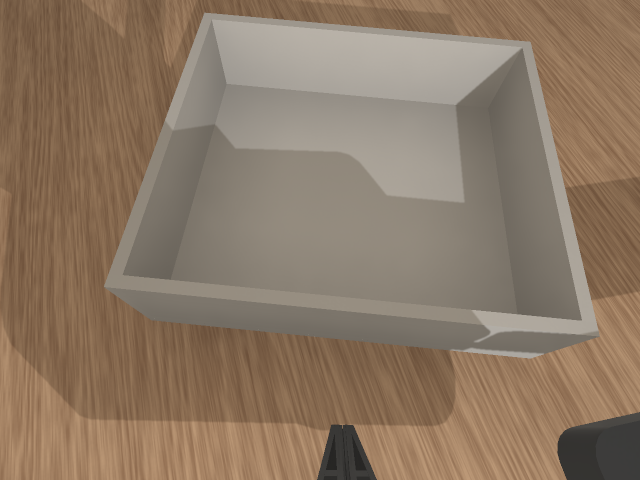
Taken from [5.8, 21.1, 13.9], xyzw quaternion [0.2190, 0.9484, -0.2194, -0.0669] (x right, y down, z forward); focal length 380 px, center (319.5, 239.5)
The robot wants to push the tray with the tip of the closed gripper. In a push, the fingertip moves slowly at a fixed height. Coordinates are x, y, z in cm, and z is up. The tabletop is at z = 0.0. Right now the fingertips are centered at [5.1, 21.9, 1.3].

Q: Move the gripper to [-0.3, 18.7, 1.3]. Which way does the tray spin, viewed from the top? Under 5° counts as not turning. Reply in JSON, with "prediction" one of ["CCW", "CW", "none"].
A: {"prediction": "CCW"}
